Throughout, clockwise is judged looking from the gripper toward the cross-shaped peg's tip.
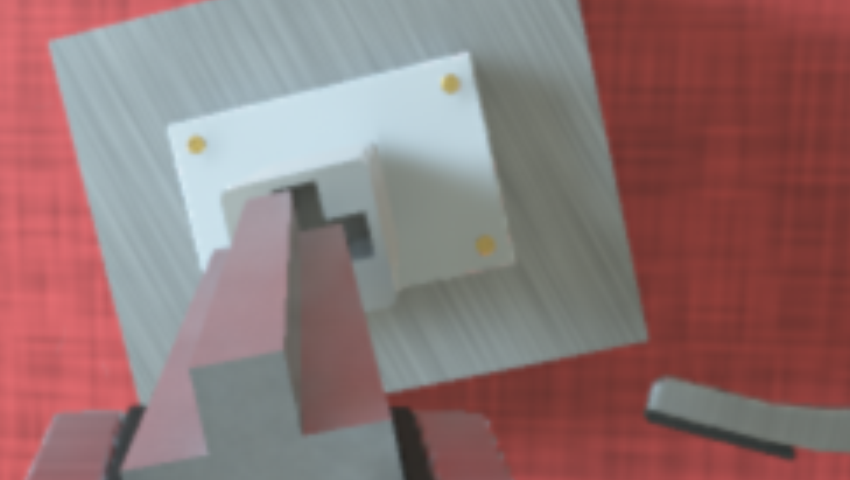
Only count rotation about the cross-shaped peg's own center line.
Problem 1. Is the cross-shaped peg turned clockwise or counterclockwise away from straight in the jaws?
counterclockwise
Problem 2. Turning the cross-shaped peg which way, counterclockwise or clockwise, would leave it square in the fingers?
clockwise
